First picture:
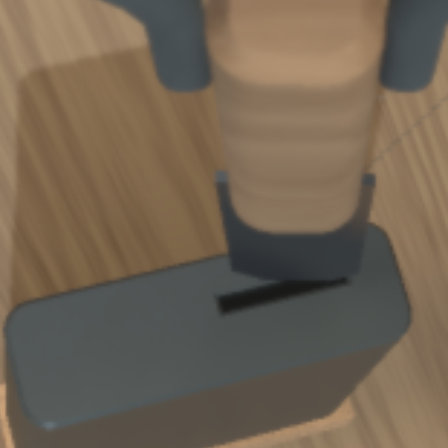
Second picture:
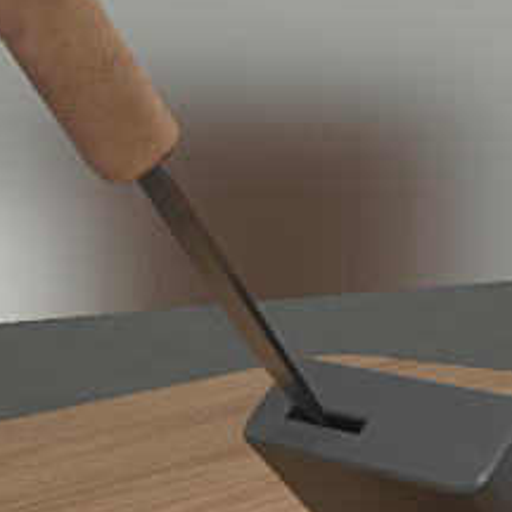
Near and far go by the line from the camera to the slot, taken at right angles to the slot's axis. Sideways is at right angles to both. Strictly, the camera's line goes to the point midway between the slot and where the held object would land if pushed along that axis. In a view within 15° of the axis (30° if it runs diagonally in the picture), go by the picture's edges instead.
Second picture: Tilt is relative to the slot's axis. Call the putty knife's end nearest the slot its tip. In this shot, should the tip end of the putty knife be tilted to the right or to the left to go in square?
It should be tilted to the right.
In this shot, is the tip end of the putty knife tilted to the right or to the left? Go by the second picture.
It's tilted to the left.
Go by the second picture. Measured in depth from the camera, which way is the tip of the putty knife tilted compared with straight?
Away from the camera
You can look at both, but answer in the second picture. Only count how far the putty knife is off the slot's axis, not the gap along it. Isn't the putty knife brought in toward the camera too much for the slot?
No
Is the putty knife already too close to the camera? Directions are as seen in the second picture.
No
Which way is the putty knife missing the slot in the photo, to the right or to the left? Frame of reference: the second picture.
It's missing it to the left.
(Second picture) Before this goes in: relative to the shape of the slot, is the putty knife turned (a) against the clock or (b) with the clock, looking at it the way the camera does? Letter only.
b
